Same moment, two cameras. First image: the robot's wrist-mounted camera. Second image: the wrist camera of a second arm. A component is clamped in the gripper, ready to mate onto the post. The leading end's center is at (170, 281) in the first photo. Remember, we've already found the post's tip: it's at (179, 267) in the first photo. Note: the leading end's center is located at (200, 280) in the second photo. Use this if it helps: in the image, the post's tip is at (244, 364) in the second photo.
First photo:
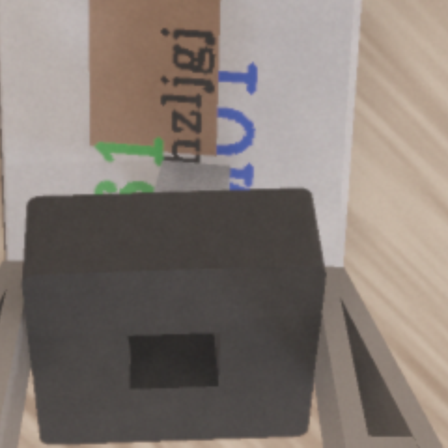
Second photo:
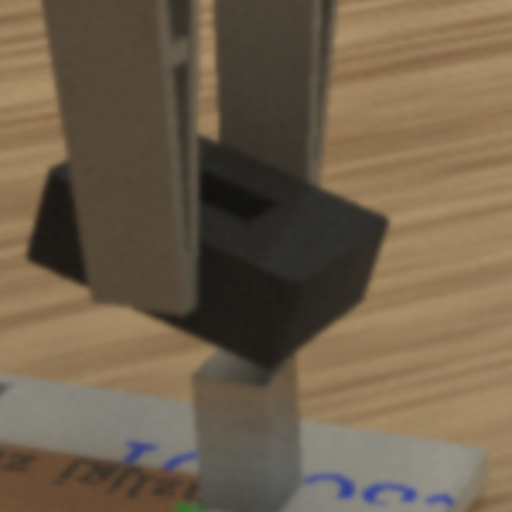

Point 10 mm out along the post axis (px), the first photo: (168, 317)
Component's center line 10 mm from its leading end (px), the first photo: (174, 356)
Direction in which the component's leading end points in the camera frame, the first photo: [-0.03, -0.60, 0.80]
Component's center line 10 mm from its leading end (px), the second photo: (224, 200)
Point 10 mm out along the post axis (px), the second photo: (239, 284)
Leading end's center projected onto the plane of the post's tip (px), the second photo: (205, 358)
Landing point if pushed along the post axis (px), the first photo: (180, 233)
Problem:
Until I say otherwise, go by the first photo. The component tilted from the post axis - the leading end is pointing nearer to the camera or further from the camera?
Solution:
Nearer
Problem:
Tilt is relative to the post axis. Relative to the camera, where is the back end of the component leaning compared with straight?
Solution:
Away from the camera
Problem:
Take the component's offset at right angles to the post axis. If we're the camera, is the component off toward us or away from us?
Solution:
toward us
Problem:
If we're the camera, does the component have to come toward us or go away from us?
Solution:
away from us
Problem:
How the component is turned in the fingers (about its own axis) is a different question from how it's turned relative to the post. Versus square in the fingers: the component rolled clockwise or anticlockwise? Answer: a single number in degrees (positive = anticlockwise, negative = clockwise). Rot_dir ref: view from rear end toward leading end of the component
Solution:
1
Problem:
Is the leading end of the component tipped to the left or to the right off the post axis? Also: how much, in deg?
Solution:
13° left
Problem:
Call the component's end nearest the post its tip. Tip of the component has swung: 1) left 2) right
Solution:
1
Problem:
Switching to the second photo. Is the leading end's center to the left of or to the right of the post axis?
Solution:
Left
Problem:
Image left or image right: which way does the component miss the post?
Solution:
Image left
